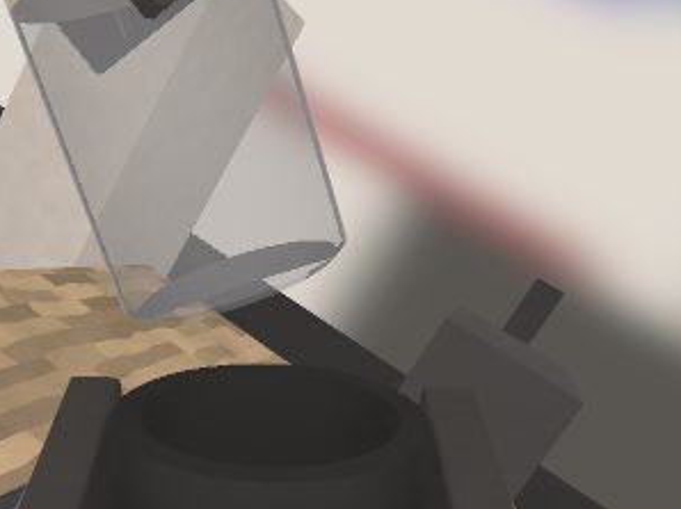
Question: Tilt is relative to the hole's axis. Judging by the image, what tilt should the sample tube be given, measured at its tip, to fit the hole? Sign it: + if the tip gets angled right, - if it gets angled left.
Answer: -19°
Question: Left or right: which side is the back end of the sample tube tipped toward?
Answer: Left
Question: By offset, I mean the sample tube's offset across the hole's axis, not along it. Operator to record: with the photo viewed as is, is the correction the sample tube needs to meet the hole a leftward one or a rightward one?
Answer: Rightward
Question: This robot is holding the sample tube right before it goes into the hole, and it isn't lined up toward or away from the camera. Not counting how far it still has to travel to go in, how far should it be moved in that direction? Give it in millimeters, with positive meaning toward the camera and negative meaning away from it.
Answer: +3.8 mm
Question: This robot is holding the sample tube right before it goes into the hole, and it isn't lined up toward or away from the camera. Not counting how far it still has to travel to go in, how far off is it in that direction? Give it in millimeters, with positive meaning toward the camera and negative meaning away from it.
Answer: -3.8 mm
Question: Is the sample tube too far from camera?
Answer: Yes
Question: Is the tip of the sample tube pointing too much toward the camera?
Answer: No
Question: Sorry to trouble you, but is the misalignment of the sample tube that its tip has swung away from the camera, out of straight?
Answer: Yes
